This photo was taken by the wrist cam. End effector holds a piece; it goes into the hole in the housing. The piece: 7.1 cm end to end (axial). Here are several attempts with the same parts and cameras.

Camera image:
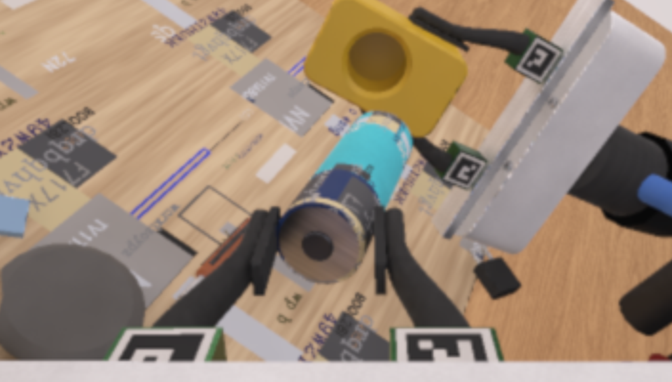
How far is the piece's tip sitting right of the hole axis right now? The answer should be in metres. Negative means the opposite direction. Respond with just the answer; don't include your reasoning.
+0.0012

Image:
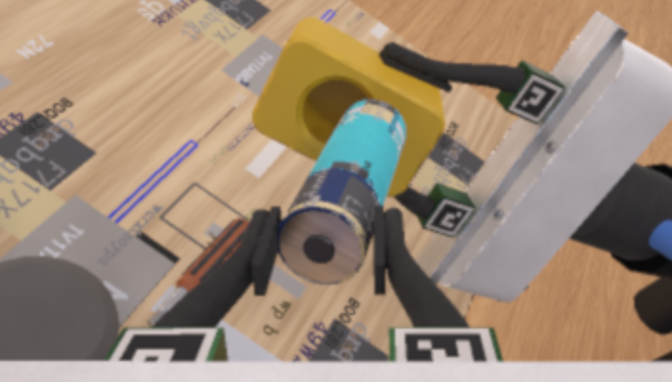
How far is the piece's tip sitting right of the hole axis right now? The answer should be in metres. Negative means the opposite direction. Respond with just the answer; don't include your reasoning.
+0.0122

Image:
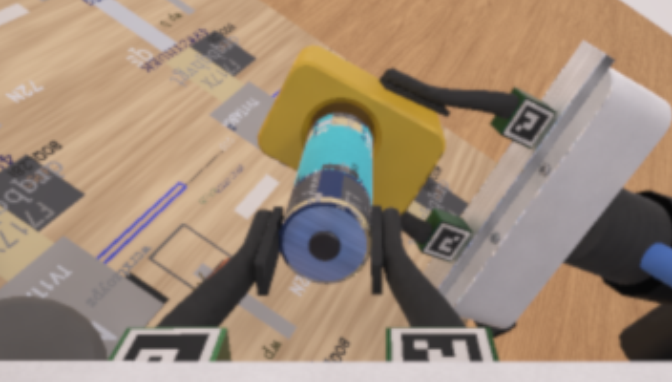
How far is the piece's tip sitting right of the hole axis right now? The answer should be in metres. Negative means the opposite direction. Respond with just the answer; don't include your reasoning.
0.0000
